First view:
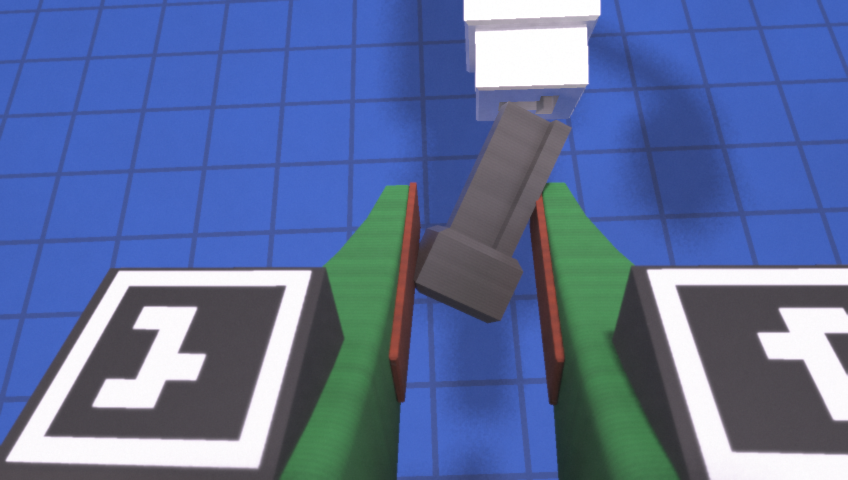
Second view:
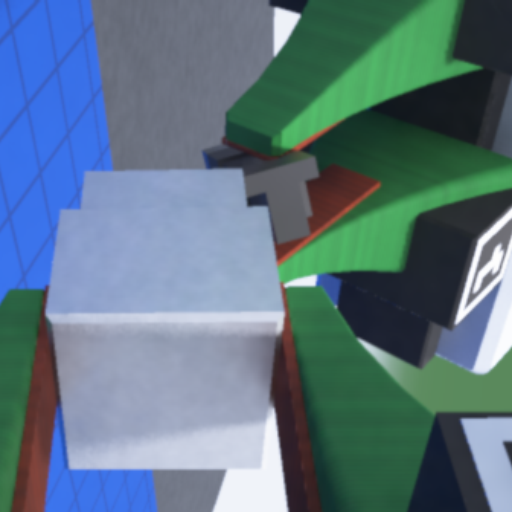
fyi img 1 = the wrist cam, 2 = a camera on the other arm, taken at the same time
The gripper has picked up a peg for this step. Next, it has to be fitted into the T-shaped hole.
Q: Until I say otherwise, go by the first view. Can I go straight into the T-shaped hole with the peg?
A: Not yet. Swing the peg's rear end 26° right, pivoting on its tip. Twist it 14° counterclockwise, as seen from its rear end. Move the peg 0.8 mm left and 13.0 mm farther from the camera. Then slide it straight in.
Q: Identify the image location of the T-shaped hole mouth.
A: (526, 105)
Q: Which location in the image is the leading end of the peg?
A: (532, 117)
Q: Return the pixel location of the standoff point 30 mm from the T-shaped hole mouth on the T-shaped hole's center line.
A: (530, 309)
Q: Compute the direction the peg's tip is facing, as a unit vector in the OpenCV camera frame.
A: [0.42, -0.91, 0.00]
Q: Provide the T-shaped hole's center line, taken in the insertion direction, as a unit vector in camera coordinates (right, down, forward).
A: [0.00, -1.00, 0.09]
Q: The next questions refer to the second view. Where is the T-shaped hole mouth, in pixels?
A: (163, 233)
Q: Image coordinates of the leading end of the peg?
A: (286, 203)
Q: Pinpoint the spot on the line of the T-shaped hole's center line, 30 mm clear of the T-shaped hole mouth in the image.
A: (162, 96)
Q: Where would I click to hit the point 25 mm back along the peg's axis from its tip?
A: (252, 179)
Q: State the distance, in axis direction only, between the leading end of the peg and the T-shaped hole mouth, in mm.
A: 5.8 mm
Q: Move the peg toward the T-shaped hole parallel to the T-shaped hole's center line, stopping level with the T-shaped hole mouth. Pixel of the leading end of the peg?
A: (292, 235)
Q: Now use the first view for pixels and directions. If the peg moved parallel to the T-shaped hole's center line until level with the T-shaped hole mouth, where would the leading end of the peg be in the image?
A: (532, 72)
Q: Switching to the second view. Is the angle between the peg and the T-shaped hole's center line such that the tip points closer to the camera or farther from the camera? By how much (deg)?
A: Closer, 25°
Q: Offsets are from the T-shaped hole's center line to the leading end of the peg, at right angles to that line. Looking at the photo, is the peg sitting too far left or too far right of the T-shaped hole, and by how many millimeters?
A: Too far right, 12.9 mm
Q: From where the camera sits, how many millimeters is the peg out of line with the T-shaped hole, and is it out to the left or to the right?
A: 12.9 mm, to the right
